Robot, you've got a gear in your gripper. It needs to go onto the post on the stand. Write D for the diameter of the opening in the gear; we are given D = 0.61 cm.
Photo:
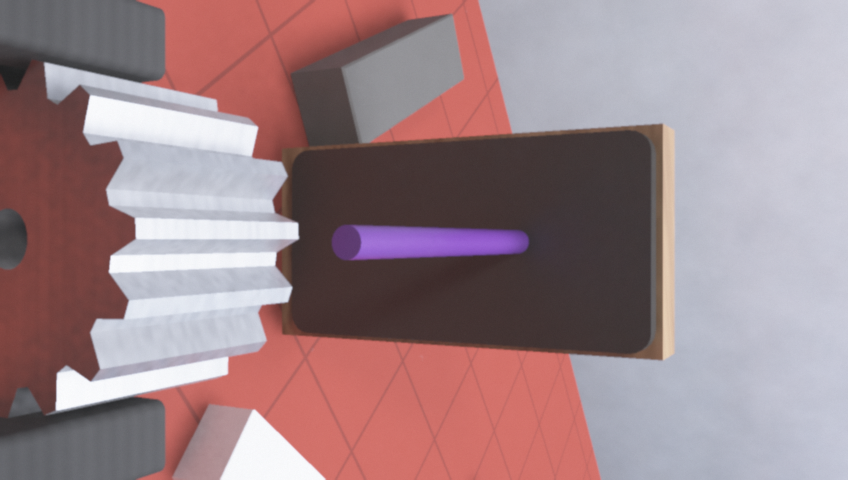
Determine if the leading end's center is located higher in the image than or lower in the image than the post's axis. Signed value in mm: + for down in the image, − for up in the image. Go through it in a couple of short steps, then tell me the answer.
Leading end at (182, 239), post at (346, 242)
Gap along the axis ≈ 30.3 mm
Pushed straight on, it lands at (323, 239)
Its miss has a component of 3.0 px up in the image
Scale that way ≈ 6.42 px/mm
Offset = 3.0 / 6.42 = 0.5 mm
=> -0.5
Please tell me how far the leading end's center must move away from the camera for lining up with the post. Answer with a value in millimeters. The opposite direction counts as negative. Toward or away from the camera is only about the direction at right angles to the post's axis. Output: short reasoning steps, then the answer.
Leading end at (182, 239), post at (346, 242)
Gap along the axis ≈ 30.3 mm
Pushed straight on, it lands at (323, 239)
Its miss has a component of 22.8 px farther from the camera
Scale that way ≈ 5.33 px/mm
Offset = 22.8 / 5.33 = 4.3 mm
=> -4.3
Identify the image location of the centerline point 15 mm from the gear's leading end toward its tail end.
(81, 239)
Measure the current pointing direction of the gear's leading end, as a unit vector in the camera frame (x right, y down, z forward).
[0.47, 0.00, 0.88]
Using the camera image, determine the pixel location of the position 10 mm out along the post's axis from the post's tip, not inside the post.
(307, 242)
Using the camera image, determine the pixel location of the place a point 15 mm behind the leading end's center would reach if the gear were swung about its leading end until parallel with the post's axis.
(81, 239)
